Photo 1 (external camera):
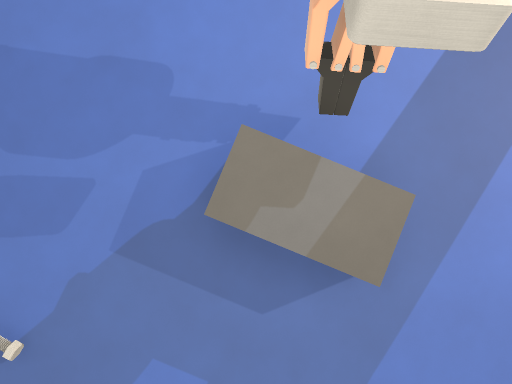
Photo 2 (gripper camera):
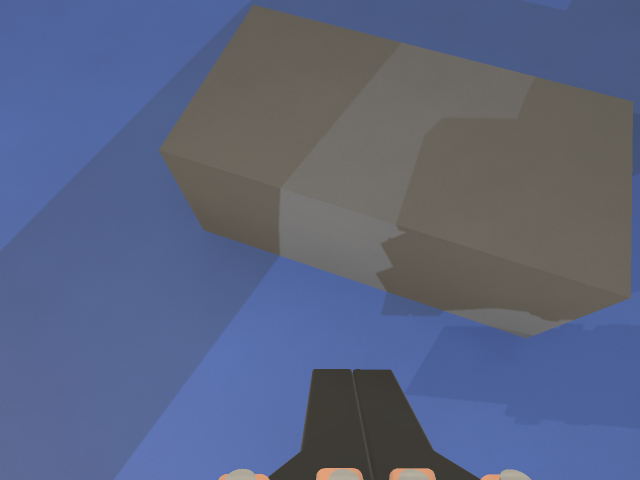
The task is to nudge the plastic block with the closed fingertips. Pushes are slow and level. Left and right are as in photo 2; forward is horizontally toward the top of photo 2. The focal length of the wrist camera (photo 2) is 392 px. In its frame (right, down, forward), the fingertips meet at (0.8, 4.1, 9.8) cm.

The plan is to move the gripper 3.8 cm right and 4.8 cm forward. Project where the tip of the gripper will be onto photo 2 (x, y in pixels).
(470, 231)

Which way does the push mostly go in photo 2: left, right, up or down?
up

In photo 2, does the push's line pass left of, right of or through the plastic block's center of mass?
Right of it

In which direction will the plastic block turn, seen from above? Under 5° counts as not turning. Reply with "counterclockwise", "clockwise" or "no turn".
counterclockwise

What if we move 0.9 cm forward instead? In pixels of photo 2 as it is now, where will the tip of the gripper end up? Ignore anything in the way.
(350, 363)
